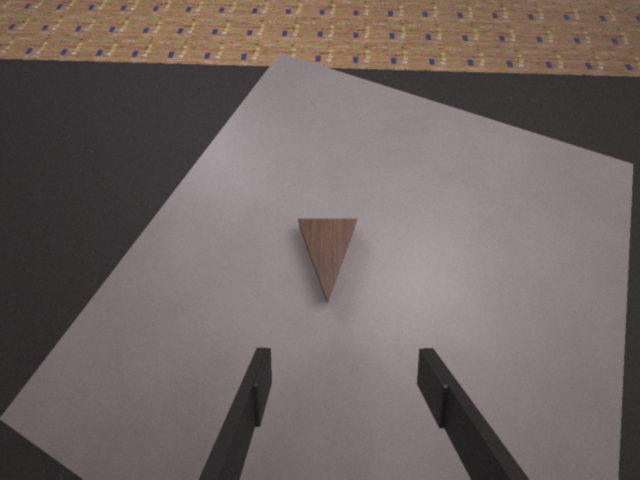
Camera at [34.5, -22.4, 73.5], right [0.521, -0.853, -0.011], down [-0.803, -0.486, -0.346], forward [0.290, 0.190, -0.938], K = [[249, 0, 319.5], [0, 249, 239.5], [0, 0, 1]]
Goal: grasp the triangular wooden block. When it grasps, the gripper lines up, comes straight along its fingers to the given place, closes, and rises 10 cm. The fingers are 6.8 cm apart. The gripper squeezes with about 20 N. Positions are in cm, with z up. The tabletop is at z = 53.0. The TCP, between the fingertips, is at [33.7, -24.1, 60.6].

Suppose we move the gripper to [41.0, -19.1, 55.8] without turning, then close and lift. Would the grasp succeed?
No.

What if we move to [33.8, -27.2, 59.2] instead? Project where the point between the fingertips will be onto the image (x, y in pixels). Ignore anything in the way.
[398, 398]

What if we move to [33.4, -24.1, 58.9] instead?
[339, 367]
